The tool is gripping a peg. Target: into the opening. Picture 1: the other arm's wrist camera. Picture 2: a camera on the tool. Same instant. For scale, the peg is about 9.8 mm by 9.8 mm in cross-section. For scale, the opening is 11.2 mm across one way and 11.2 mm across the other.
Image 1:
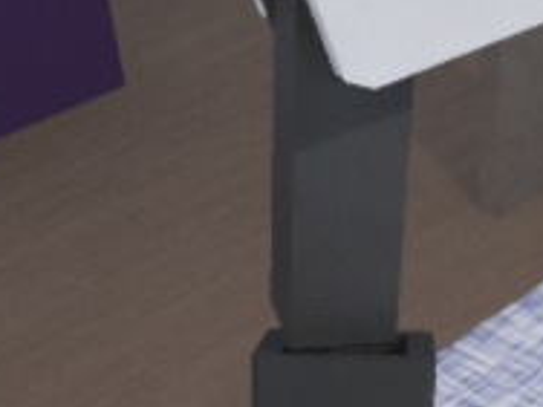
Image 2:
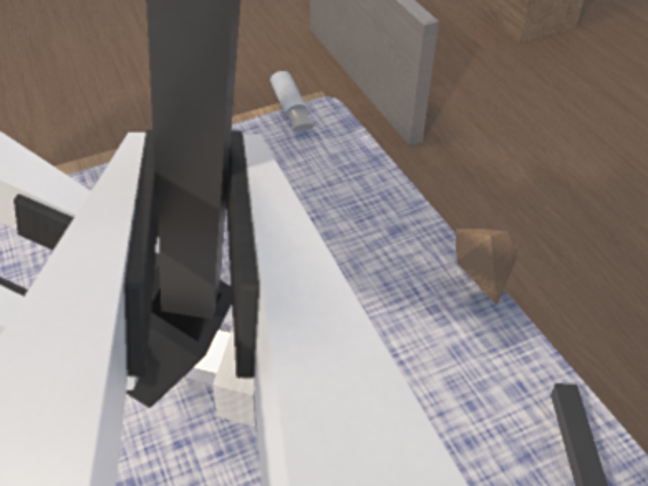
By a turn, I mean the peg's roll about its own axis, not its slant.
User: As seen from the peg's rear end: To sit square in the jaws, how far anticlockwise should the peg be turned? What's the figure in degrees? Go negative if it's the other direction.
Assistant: 9
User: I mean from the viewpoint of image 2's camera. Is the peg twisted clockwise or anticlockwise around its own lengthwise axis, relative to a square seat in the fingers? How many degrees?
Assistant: clockwise, 9°
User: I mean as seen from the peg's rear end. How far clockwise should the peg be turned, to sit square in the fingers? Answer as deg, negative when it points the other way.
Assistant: -9
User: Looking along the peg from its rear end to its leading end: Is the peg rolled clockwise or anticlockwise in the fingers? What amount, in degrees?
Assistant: clockwise, 9°
